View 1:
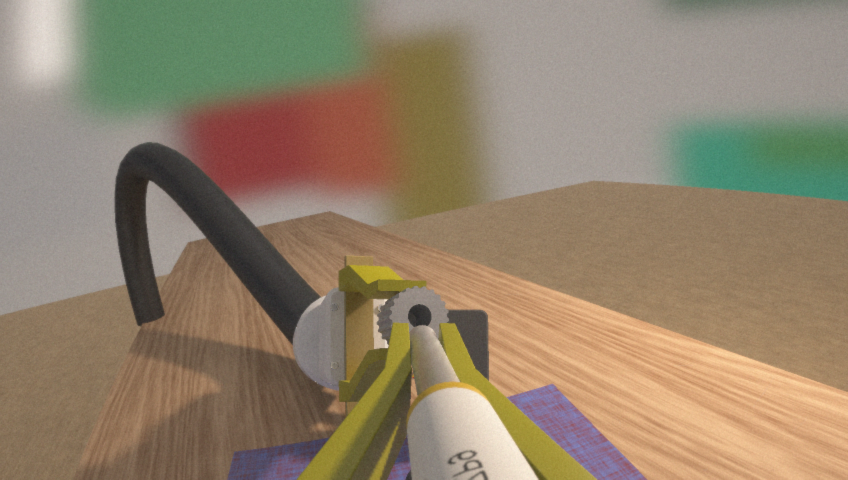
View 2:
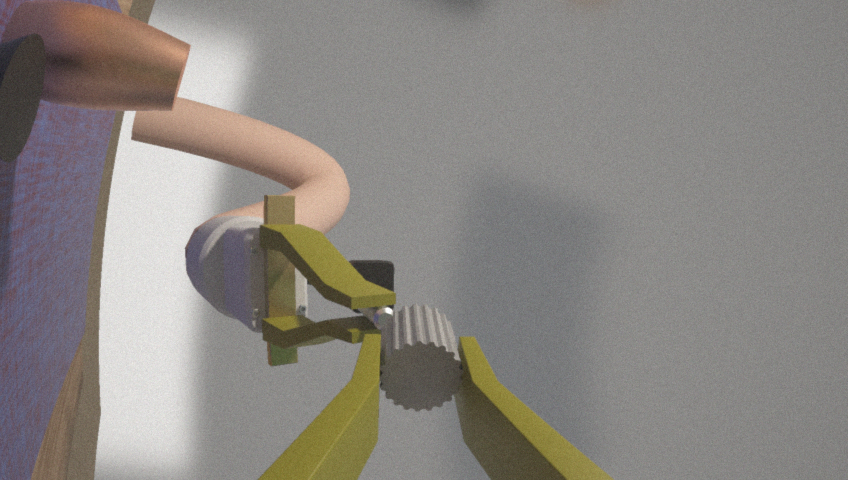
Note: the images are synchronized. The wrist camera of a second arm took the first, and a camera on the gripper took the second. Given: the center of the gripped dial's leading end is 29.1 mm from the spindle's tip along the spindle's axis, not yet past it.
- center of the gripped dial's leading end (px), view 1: (419, 316)
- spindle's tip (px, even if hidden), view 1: (421, 338)
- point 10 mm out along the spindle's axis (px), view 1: (419, 331)
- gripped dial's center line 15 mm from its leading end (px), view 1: (408, 320)
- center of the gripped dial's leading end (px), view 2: (416, 336)
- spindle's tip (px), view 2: (385, 320)
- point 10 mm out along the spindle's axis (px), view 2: (393, 326)
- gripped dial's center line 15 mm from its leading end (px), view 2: (419, 363)
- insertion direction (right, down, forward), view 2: [-0.34, -0.06, 0.94]
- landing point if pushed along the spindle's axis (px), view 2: (390, 316)
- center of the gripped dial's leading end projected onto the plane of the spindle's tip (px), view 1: (426, 332)

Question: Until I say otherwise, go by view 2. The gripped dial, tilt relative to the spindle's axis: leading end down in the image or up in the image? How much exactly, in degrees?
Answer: 13° up

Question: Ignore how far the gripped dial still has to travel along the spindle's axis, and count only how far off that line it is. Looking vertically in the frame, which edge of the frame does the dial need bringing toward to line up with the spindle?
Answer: The bottom edge

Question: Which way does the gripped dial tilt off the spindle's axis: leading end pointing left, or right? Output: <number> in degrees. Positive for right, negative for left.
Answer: 16

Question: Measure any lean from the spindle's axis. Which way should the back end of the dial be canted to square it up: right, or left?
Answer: It should be canted right.
